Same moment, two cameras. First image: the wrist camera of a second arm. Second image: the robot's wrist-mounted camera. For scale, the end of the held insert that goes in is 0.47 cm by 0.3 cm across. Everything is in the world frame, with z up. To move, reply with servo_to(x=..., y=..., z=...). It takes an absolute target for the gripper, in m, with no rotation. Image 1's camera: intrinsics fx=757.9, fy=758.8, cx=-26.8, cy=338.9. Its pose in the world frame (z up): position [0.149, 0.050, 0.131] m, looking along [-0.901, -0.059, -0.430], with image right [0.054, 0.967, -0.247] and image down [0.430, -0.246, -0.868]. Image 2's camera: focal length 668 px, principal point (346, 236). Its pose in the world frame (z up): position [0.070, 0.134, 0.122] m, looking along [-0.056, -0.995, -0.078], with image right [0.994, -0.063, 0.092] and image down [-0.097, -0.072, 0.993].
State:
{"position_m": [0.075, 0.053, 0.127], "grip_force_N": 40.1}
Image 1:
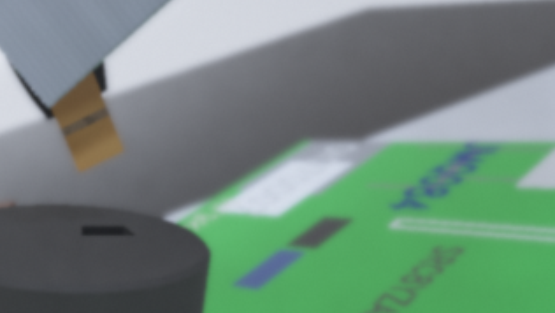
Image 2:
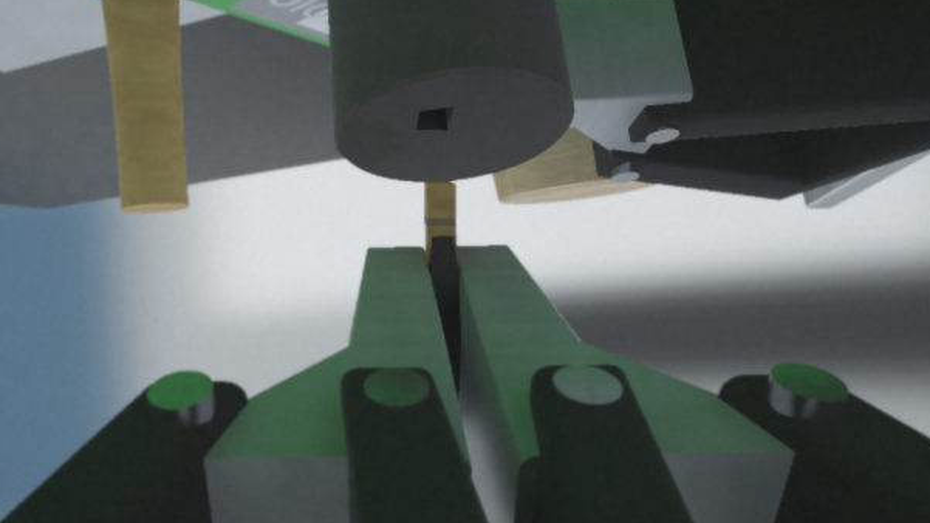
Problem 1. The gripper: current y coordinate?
0.053 m
